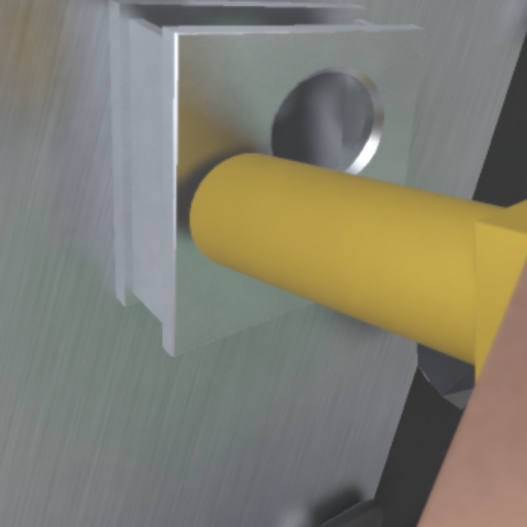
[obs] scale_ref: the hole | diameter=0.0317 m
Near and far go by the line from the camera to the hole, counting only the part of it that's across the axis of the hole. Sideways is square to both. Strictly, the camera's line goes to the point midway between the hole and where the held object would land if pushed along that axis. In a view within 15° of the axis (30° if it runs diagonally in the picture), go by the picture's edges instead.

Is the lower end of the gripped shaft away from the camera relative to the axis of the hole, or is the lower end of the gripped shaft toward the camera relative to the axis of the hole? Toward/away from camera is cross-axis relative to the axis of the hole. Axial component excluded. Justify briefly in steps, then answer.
Leading end at (247, 209), hole at (330, 130)
Gap along the axis ≈ 4.5 mm
Pushed straight in, it lands at (237, 202)
Its miss has a component of 32.3 px toward the camera
Scale that way ≈ 3.15 px/mm
Offset = 32.3 / 3.15 = 10.3 mm
Final answer: Toward

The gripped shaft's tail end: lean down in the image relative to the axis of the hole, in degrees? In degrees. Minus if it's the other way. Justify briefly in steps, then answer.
Leading end at (247, 209)
50 mm back along its center line: (395, 254)
If it were straight, that would be at (381, 307)
The difference has a component of 52.8 px up in the image
At about 5.23 px/mm, that's 52.8 / 5.23 = 10.1 mm
Its tail end leans asin(10.1 / 50) = 12° that way, so its leading end points down in the image
Final answer: -12

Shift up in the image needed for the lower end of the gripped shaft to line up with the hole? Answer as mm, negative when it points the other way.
27.3

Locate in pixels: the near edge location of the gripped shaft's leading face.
(199, 186)

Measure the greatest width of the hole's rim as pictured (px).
120 px

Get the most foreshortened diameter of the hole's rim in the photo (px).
93 px

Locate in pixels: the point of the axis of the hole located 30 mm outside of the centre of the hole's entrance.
(405, 171)

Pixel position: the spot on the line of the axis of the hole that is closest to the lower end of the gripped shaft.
(340, 136)
